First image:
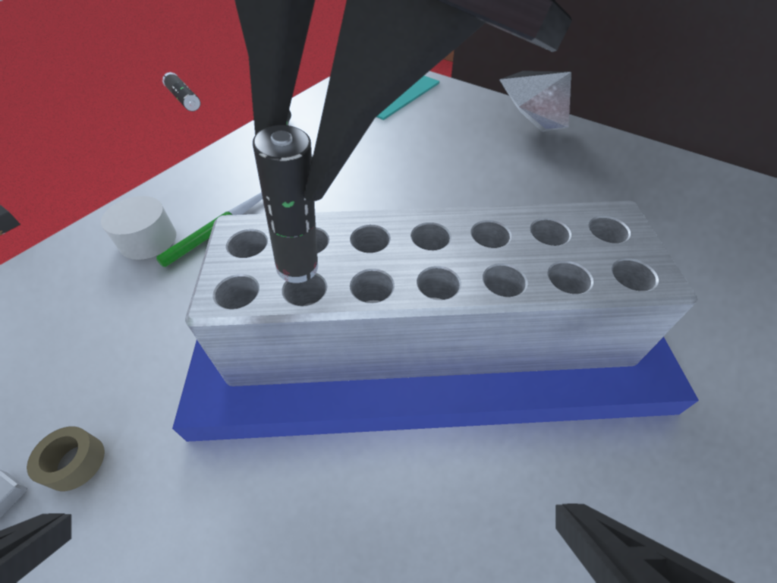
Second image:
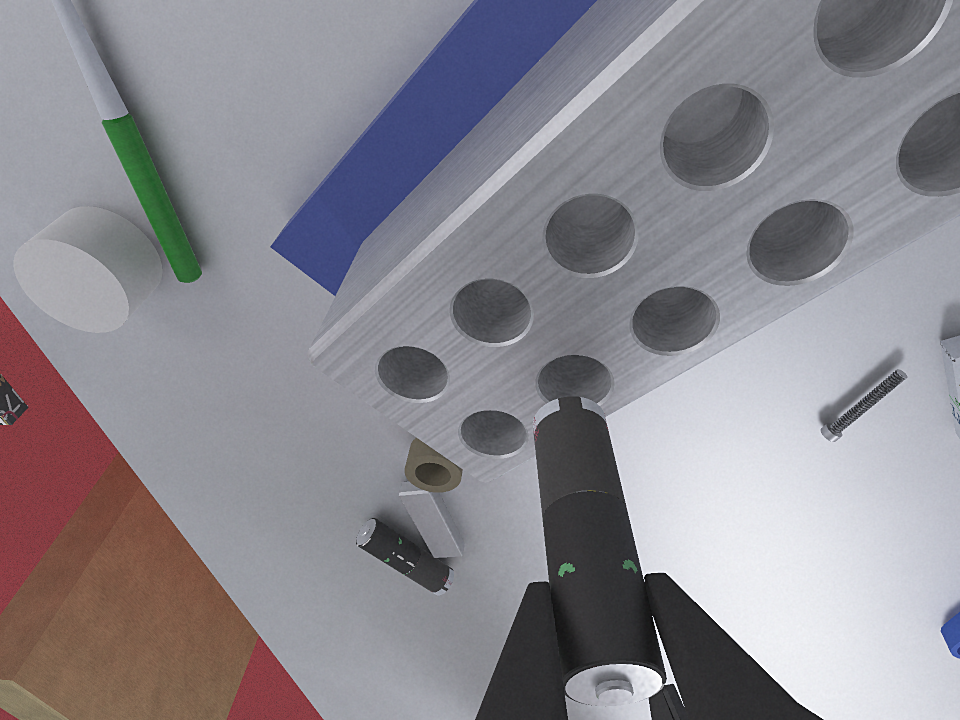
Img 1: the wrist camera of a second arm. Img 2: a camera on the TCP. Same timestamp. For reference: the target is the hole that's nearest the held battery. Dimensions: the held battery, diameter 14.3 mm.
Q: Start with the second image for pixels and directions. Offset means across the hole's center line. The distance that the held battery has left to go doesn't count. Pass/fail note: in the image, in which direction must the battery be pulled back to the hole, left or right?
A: Right
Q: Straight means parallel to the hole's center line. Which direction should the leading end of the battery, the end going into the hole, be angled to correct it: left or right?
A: right
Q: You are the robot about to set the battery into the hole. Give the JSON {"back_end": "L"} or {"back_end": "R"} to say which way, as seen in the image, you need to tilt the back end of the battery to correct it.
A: {"back_end": "L"}
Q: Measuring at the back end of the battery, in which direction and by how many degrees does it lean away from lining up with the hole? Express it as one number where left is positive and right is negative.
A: -6.7°
